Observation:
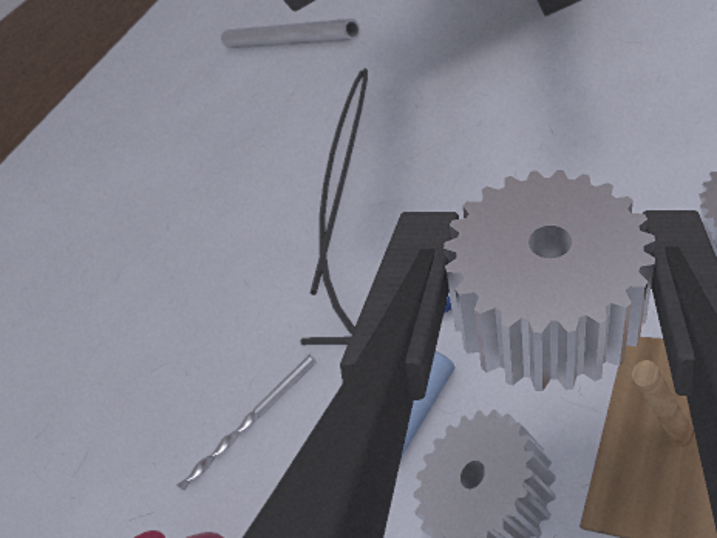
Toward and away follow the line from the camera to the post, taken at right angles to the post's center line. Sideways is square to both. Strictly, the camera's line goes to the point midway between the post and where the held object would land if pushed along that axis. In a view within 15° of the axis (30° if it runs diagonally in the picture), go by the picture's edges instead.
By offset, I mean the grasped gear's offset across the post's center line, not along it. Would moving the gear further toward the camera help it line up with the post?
No
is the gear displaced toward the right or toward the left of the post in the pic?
toward the left
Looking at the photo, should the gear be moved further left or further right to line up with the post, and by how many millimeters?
Further right, 8.5 mm
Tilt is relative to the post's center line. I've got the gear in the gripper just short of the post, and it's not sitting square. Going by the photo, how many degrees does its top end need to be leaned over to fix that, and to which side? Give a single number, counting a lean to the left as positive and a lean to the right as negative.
20°
